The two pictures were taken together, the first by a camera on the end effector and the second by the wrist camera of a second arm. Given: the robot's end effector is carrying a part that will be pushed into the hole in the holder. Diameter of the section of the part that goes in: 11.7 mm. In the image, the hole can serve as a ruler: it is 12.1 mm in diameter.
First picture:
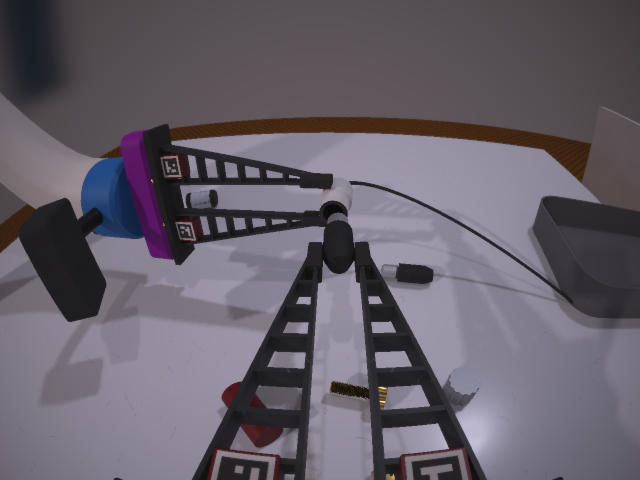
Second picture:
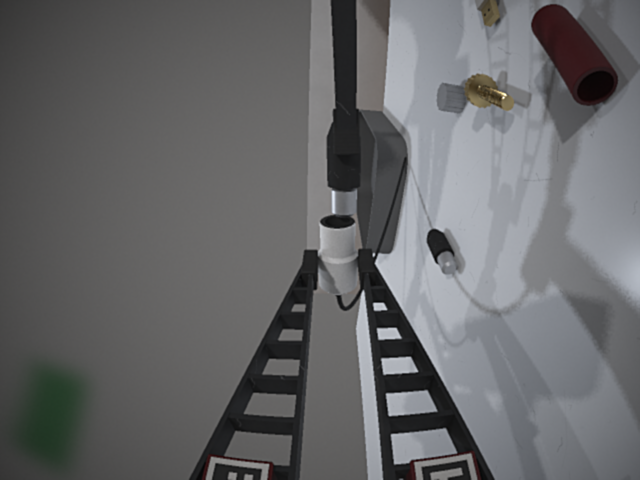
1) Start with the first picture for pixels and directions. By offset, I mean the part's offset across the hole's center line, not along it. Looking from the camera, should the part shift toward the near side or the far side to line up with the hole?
Near side
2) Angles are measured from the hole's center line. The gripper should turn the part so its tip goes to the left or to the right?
So the tip goes to the right.
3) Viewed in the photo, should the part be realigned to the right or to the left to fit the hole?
Left
